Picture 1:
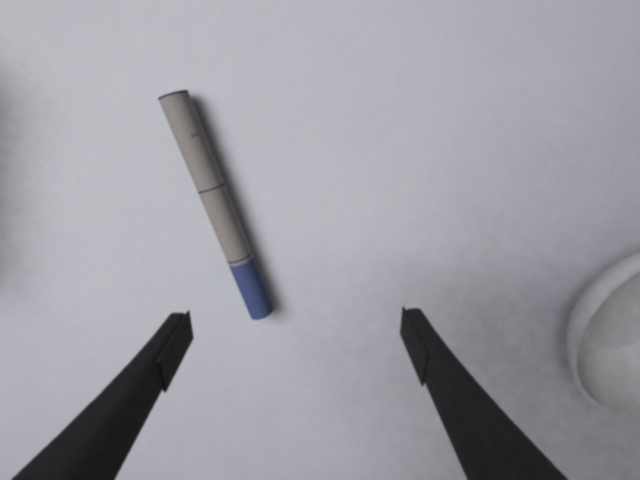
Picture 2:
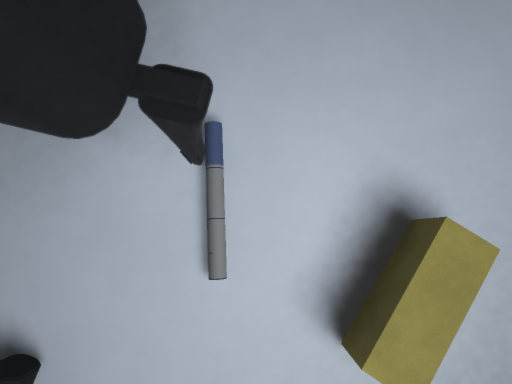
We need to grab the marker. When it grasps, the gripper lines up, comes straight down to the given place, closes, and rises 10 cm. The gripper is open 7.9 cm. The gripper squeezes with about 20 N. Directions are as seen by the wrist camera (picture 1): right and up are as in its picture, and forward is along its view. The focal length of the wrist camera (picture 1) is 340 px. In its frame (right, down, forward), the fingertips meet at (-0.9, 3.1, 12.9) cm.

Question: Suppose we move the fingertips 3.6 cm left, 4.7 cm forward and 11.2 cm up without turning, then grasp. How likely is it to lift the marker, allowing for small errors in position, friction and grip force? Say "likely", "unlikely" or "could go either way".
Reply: unlikely

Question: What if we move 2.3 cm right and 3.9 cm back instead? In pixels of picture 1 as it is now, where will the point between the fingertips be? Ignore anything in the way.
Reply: (373, 357)

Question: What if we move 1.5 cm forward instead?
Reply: (299, 313)
